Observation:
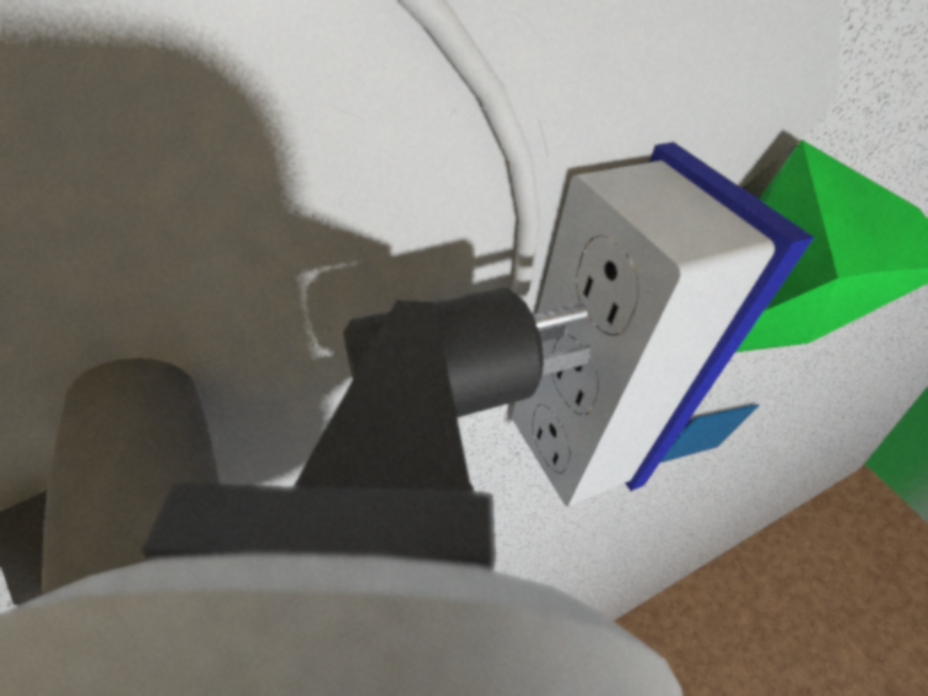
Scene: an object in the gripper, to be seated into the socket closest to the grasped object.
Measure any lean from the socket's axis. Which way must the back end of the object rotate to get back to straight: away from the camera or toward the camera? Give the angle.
Toward the camera, 5°
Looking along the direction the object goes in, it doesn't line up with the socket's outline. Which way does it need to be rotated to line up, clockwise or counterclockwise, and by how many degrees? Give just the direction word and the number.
clockwise 5
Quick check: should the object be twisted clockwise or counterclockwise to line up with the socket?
clockwise
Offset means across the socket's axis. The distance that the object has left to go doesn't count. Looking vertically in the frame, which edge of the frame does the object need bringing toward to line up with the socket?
The top edge
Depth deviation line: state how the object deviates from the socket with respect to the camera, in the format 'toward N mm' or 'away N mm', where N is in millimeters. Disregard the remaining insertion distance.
away 3.2 mm
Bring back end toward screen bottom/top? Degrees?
Toward screen bottom, 2°
